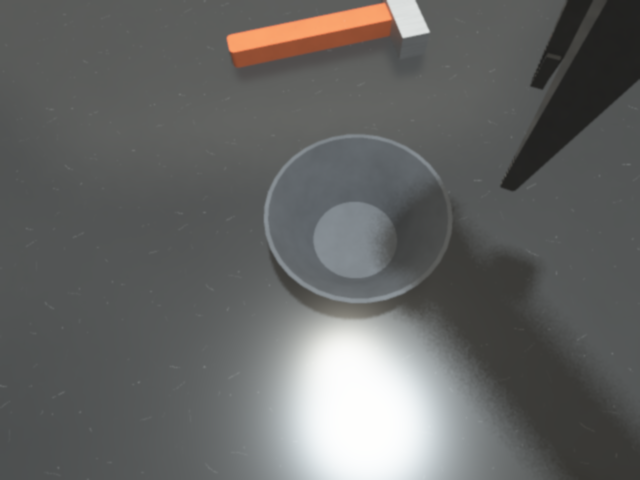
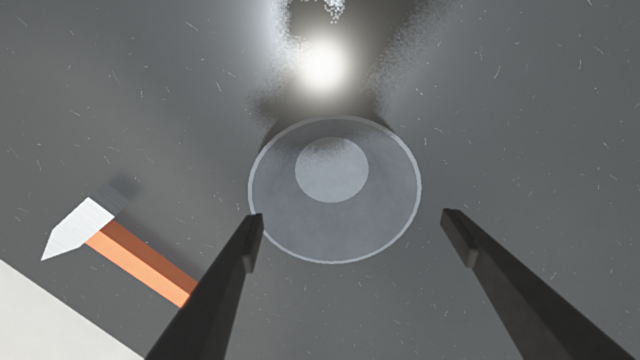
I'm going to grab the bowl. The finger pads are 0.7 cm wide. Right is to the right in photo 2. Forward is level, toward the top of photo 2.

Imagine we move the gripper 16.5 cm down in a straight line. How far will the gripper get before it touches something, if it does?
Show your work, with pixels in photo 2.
Path of the gripper's tip: (351, 218) to (331, 103)
Height above the table: 20.8 cm to 4.2 cm
Nothing is in the way.
Answer: All the way
